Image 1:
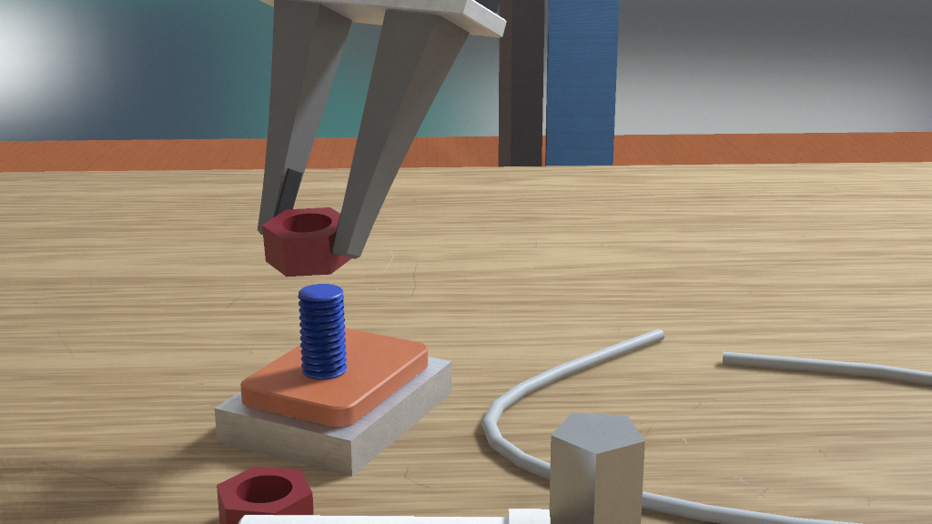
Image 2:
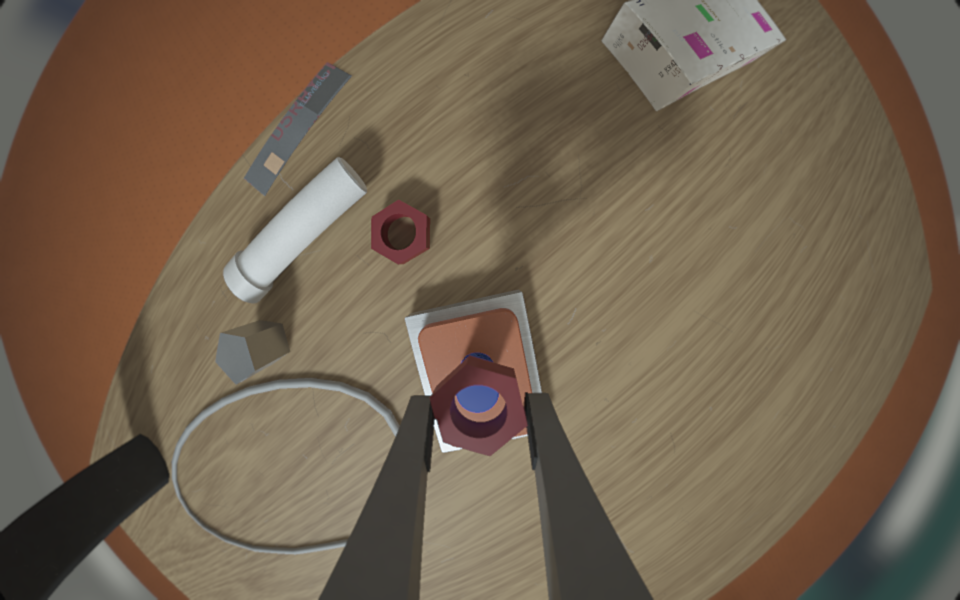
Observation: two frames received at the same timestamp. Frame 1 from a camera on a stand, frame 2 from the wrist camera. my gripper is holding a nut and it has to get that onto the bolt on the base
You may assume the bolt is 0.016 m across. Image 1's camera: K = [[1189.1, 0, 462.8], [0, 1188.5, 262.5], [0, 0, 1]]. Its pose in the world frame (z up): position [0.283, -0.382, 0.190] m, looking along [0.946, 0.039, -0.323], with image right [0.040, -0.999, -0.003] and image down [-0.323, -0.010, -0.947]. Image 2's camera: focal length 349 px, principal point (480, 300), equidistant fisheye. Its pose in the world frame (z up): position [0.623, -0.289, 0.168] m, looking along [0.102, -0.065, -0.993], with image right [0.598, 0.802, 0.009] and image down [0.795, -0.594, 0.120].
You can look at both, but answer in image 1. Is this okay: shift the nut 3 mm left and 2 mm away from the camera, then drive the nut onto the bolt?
No. That move goes the wrong way. Tilt the nut's rear end 5 deg away from the camera, pivoting on its leading end. Shift the nut 3 mm right and 2 mm away from the camera. Then slide it straight on.
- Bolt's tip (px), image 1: (320, 290)
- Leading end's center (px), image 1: (310, 260)
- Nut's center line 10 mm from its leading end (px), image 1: (307, 232)
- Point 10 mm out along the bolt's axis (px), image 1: (319, 263)
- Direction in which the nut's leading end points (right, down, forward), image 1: [0.02, 0.91, 0.41]
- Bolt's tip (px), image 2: (477, 394)
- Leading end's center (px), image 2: (480, 398)
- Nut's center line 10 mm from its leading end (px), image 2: (479, 408)
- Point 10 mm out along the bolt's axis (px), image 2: (477, 405)
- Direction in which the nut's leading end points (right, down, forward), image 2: [0.04, -0.03, 1.00]
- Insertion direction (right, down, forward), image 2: [-0.01, -0.12, 0.99]
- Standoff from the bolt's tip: 12 mm
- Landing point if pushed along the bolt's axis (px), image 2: (480, 385)
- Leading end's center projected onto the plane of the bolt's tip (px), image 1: (311, 293)
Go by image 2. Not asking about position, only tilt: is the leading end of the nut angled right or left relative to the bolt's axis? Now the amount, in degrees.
Right, 3 deg
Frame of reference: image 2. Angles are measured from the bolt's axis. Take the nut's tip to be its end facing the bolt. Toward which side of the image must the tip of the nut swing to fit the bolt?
Left
